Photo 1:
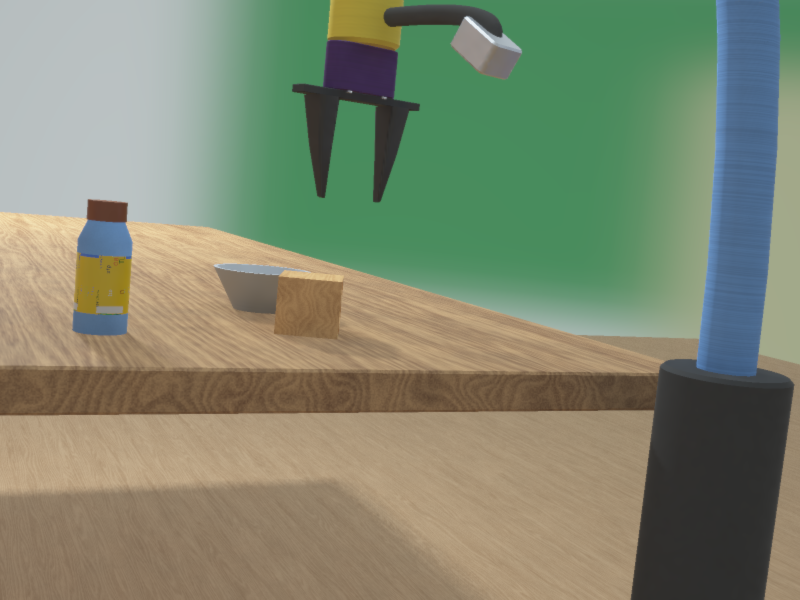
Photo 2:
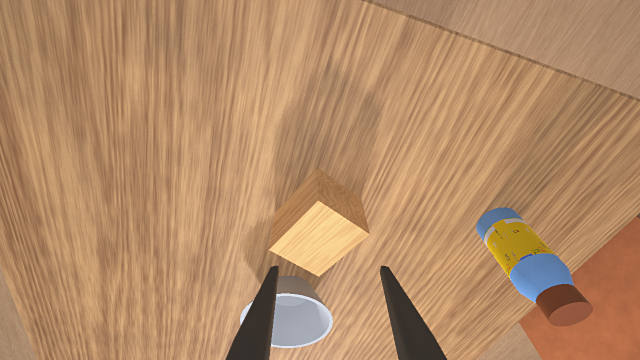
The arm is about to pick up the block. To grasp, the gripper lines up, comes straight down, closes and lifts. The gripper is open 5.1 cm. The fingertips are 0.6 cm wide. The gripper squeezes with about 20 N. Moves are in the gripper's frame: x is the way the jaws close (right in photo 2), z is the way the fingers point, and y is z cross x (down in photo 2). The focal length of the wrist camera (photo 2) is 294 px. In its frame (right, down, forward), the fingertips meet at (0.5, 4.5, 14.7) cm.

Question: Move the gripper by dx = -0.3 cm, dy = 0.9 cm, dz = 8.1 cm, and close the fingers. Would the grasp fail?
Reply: Yes

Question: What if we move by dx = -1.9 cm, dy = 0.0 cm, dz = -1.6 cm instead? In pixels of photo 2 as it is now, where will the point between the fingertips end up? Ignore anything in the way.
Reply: (289, 297)

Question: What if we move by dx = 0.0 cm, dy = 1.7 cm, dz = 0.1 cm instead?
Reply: (328, 289)
